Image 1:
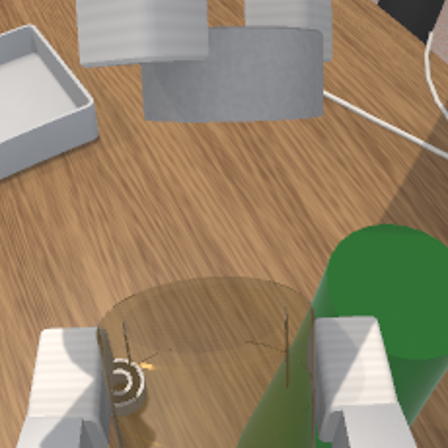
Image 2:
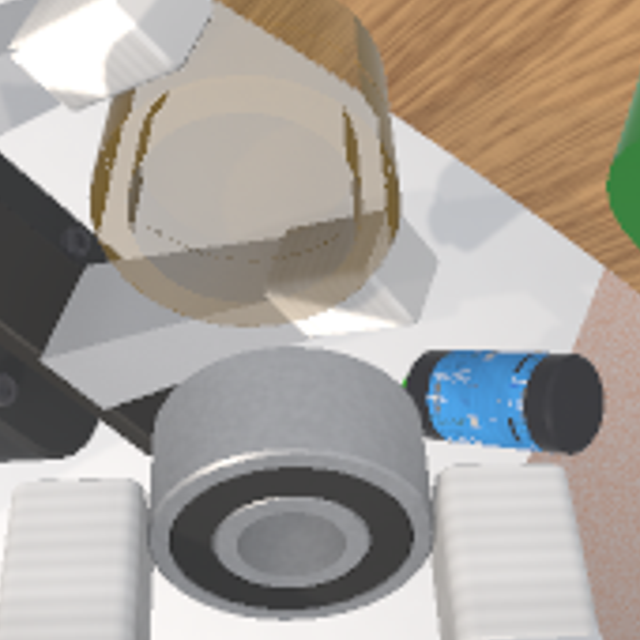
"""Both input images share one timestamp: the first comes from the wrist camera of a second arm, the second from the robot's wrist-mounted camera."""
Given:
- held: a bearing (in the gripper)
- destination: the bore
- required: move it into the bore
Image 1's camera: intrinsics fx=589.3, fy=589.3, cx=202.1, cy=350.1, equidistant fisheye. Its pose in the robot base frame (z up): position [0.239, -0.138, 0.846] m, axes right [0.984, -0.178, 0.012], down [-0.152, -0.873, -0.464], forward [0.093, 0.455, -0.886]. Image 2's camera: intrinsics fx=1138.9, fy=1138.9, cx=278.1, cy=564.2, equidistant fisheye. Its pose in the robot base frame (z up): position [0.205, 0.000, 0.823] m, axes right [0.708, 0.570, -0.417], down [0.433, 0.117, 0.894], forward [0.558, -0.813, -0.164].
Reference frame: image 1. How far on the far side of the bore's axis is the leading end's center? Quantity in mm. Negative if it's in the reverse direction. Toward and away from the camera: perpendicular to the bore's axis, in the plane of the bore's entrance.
1.0

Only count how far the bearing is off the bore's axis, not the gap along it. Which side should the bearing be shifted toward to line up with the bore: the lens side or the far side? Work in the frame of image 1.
the lens side

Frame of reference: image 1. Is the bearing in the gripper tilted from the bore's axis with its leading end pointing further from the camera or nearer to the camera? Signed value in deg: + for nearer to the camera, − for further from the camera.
0

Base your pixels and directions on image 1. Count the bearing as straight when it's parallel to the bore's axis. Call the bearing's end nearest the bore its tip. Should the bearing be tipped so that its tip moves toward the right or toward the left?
Its tip should move toward the right.
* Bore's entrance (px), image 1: (204, 314)
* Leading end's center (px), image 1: (233, 113)
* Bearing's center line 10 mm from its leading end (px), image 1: (231, 37)
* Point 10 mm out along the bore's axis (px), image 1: (197, 247)
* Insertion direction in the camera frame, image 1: [0.09, 0.88, 0.46]
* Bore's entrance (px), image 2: (244, 213)
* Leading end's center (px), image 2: (288, 443)
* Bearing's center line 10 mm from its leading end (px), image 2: (291, 538)
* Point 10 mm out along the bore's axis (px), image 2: (241, 274)
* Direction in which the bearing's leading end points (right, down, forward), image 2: [-0.02, -0.82, 0.57]
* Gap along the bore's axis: 27.4 mm
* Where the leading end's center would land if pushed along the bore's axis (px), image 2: (289, 248)
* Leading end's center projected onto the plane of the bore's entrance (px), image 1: (248, 307)

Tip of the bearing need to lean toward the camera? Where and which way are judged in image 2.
No

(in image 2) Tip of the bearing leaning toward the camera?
Yes
